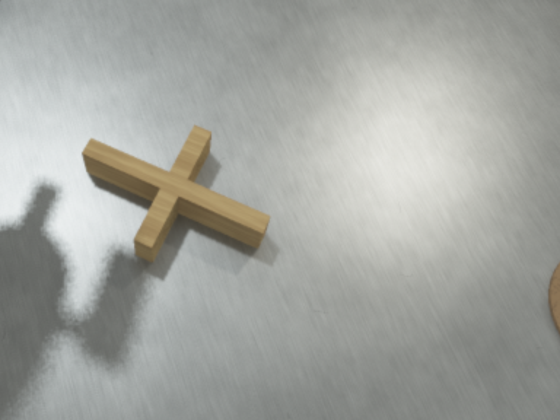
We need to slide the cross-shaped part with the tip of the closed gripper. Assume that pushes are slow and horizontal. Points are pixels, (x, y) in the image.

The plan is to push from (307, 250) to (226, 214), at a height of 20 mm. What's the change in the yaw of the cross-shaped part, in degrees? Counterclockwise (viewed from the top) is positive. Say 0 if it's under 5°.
0
